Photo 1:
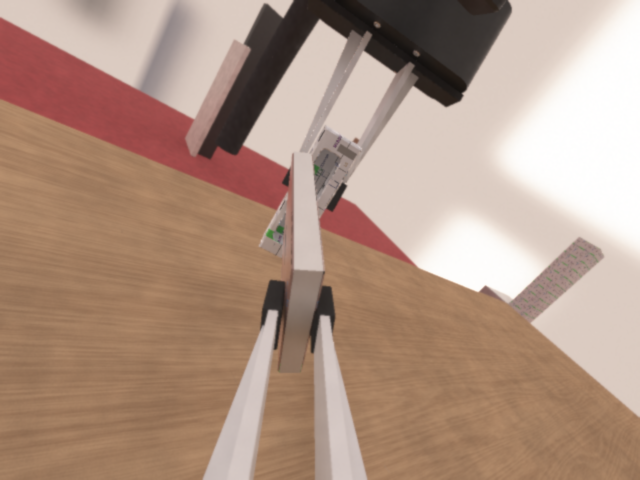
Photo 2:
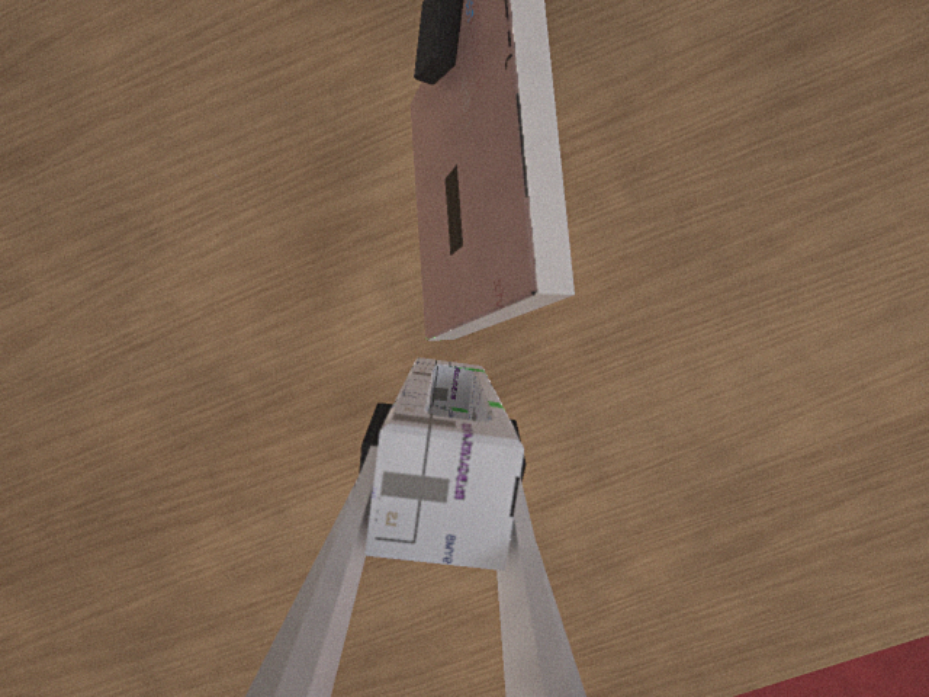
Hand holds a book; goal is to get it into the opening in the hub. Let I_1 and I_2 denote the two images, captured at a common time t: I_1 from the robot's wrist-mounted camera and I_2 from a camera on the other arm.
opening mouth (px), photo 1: (305,200)
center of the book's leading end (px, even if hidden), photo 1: (296,205)
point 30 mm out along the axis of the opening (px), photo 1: (303,213)
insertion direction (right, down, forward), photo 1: [0.00, -0.40, 0.92]
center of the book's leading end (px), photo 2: (483,322)
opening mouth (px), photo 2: (456,384)
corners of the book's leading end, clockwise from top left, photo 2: (426,340), (536,293), (574,295), (452,340)
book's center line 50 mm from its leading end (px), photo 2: (471,173)
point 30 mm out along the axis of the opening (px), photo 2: (469,292)
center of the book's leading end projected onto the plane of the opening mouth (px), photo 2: (474,387)
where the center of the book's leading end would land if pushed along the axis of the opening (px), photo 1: (297,197)
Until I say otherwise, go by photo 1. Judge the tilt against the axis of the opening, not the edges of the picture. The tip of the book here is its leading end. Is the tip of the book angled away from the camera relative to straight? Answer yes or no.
no
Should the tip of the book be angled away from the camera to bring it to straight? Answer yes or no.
yes
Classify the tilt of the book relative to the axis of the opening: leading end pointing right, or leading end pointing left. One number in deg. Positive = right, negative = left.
-7
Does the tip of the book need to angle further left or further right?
Further right
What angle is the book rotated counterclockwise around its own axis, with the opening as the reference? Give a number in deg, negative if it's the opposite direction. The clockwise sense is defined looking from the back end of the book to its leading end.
+22
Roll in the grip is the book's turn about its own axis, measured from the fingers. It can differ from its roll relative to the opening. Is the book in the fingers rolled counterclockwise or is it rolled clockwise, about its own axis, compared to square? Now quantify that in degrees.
0°
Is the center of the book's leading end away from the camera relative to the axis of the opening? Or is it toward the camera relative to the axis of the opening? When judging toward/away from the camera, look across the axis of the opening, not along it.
toward
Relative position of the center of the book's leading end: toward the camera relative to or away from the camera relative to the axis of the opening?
toward
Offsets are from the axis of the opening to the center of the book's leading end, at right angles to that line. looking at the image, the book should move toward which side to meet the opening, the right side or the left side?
the right side
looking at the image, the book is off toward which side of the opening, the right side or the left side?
the left side
